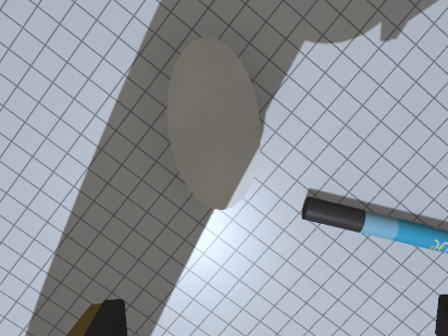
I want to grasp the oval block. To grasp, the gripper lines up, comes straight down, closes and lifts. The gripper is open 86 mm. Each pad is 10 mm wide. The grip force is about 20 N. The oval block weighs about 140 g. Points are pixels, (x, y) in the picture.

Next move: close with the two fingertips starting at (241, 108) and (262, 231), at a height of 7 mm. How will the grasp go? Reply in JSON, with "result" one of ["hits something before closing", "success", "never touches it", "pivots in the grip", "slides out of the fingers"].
{"result": "hits something before closing"}
